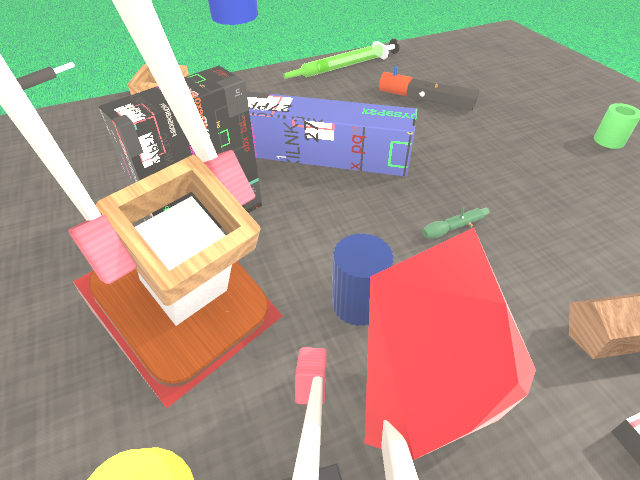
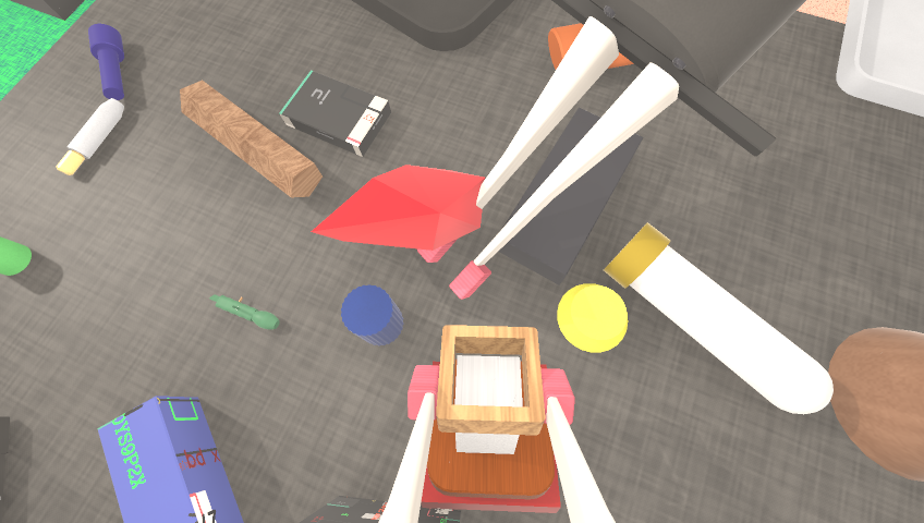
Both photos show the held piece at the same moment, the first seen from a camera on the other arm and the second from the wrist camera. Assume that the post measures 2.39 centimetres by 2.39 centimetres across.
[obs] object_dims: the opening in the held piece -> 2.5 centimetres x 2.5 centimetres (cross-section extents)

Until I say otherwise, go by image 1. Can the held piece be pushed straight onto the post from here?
Yes. It's lined up and straight, so push it straight on.
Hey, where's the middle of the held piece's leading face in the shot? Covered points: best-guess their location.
[182, 236]
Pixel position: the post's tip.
[182, 239]
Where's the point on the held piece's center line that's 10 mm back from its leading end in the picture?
[181, 220]
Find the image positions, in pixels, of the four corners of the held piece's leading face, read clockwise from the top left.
[101, 224], [195, 176], [257, 247], [166, 308]
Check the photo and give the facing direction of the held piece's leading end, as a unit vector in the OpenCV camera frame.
[-0.25, 0.47, 0.85]
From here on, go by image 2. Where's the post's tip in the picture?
[488, 385]
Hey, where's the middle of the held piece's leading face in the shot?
[488, 385]
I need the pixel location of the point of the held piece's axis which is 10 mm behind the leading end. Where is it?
[489, 372]
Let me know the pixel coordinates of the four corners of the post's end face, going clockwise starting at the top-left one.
[457, 355], [519, 357], [523, 420], [454, 417]
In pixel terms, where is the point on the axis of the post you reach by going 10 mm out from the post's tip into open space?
[489, 373]
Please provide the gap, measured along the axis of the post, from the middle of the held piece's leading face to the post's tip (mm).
1
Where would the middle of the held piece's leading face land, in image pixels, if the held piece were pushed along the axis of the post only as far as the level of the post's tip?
[488, 386]
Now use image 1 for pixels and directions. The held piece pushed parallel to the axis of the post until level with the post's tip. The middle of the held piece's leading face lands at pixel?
[182, 238]
